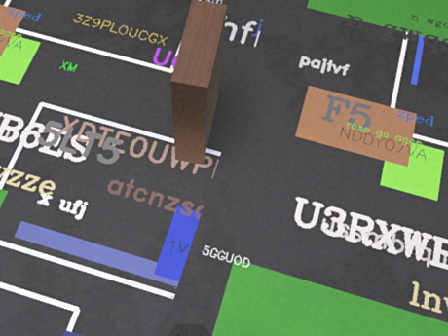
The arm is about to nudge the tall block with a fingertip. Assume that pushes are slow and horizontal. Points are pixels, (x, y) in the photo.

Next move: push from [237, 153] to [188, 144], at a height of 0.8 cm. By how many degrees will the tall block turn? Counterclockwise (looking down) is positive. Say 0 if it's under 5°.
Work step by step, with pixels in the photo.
In the photo, it goes mostly left.
The center of mass is at [198, 91]. Projected to the push's height, it's at [197, 120].
The push's line passes below the center of mass.
Pushing left, below the center of mass, turns it clockwise.
Answer: -31
